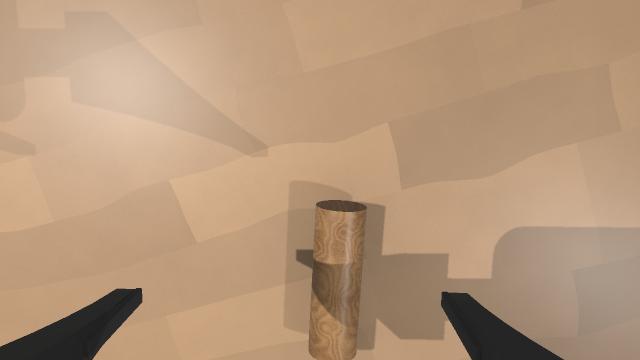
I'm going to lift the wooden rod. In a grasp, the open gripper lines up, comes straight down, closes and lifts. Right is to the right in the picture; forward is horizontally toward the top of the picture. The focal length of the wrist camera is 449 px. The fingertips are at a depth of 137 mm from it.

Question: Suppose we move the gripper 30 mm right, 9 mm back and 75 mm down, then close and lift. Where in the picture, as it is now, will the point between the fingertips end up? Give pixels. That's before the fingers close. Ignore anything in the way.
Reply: (367, 246)

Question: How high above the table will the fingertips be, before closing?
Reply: 7 mm

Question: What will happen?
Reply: It's held firmly, and lifts cleanly.

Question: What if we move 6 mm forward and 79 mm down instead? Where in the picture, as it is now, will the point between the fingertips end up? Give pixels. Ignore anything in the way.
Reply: (303, 213)

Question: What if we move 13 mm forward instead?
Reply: (290, 257)

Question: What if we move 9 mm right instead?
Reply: (320, 296)

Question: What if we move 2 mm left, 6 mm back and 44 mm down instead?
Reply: (295, 264)
